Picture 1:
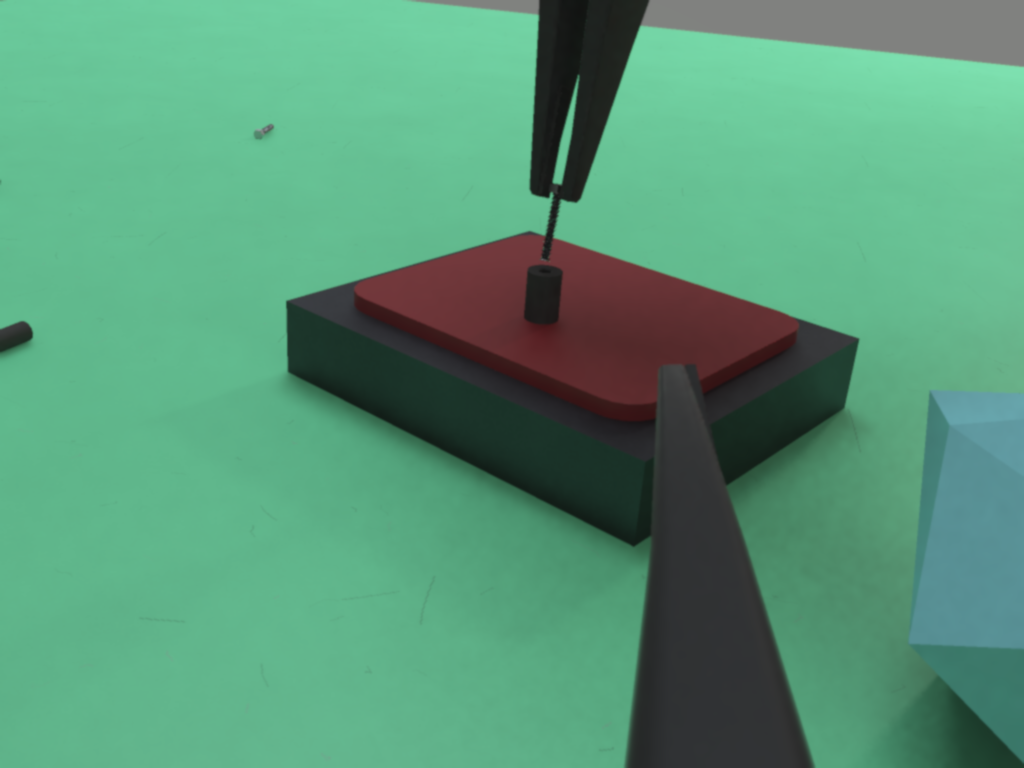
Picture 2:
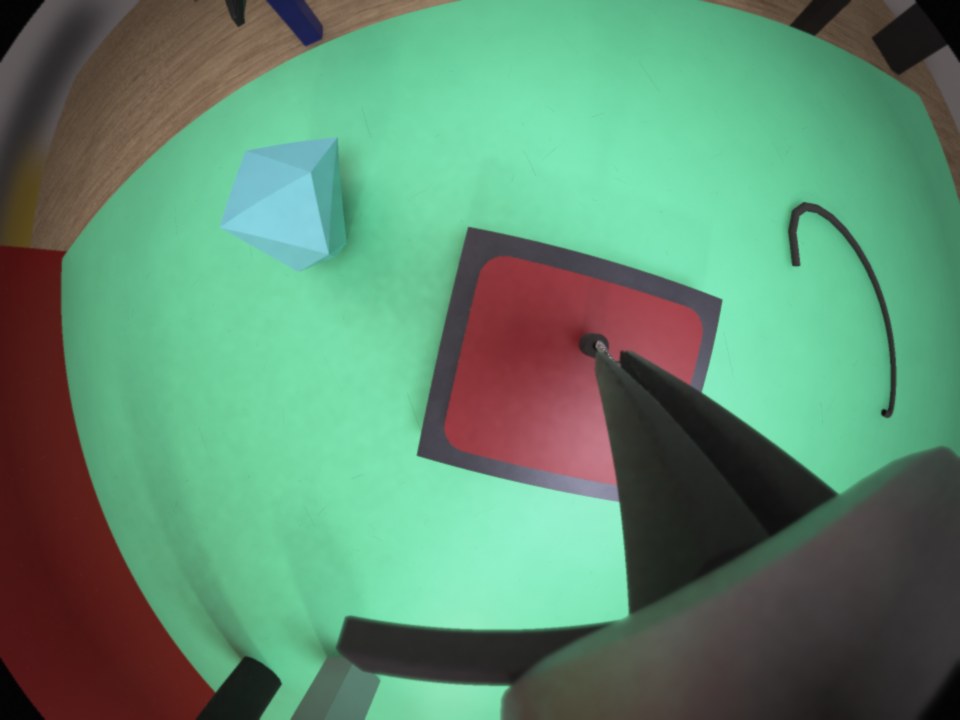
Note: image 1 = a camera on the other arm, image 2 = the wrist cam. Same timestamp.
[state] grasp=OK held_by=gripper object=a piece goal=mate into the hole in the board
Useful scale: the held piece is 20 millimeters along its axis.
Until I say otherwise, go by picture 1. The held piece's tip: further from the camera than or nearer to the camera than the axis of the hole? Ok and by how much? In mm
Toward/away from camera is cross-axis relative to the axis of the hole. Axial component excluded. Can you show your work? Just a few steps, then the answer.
Picture 1: leading end at [544, 260], hole at [545, 270]
Picture 2: leading end at [599, 344], hole at [597, 346]
Let g be the gap along the axis, d the offset away from picture 1's camera, and s the offset to the right in picture 1
s ≈ -0.4 mm
In picture 1 it looks 2.6 mm out along the axis: 0.94 g + 0.33 d = 2.6
In picture 2 it looks -0.7 mm across the axis (down is positive): 0.8 d + 0.6 s = -0.7
Solving: g = 3.0 mm, d = -0.6 mm
Final answer: 0.6 mm nearer

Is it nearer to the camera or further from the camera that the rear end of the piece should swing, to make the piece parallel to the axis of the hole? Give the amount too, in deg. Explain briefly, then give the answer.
If it were straight, the piece would be seen about 71° from end-on
It's seen about 91° from end-on
Its rear end leans 91 - 71 = 20° further from the camera, so its leading end points nearer to the camera
Final answer: 20 degrees nearer

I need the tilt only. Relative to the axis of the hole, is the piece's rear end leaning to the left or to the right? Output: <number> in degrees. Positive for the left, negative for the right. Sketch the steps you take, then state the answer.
Leading end at [544, 260]
20 mm back along its center line: [559, 185]
If it were straight, that would be at [550, 187]
The difference has a component of 8.5 px to the right
At about 3.84 px/mm, that's 8.5 / 3.84 = 2.2 mm
Its rear end leans asin(2.2 / 20) = 6° that way, so its leading end points to the left
Final answer: -6

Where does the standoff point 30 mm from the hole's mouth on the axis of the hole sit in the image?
[554, 159]

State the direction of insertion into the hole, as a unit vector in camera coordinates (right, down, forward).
[-0.07, 0.90, 0.43]

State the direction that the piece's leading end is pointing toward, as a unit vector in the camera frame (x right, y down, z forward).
[-0.19, 0.98, 0.10]

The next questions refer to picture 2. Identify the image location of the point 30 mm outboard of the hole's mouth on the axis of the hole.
[620, 351]

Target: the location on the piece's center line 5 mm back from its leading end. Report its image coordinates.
[602, 350]

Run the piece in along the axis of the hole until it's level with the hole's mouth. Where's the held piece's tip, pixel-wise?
[597, 344]

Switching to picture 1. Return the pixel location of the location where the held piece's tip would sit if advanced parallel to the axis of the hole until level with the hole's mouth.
[543, 271]
